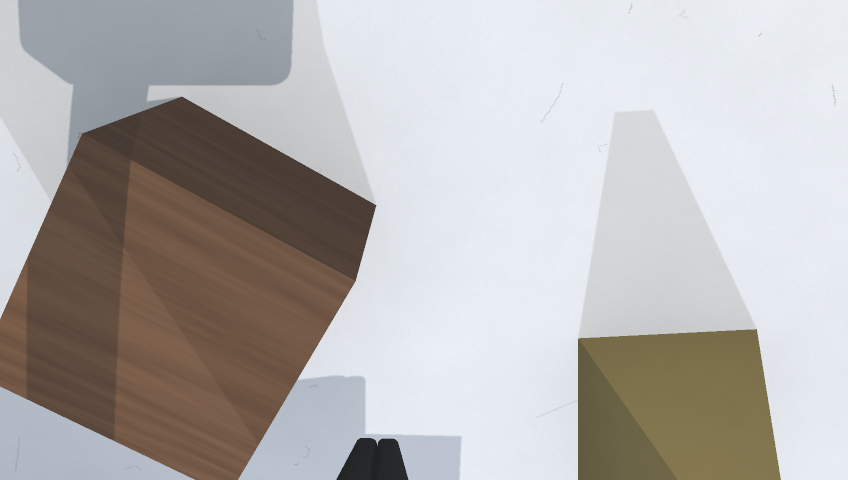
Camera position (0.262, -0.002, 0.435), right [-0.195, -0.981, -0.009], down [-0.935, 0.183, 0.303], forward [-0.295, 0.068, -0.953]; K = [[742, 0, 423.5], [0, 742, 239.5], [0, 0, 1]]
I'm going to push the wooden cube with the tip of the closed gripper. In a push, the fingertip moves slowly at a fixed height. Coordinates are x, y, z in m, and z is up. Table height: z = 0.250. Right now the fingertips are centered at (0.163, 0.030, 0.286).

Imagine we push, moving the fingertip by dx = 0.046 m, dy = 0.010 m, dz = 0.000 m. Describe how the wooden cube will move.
It slides, and turns counterclockwise by about 25° (seen from above).
